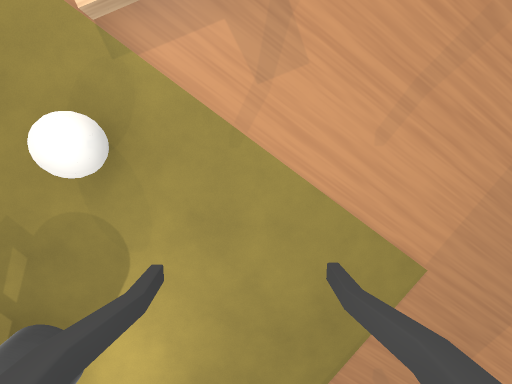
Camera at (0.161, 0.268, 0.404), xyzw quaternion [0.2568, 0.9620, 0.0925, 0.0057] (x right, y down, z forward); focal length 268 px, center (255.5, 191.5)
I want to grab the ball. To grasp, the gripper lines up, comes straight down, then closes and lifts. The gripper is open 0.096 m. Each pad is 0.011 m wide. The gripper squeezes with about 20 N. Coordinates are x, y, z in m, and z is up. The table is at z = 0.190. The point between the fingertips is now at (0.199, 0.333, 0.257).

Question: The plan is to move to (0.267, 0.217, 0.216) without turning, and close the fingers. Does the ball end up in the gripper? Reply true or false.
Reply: true

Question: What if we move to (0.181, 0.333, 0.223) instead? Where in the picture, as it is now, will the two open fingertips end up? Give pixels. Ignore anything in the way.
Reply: (200, 237) and (334, 236)

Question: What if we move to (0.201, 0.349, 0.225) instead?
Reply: (188, 270) and (321, 268)
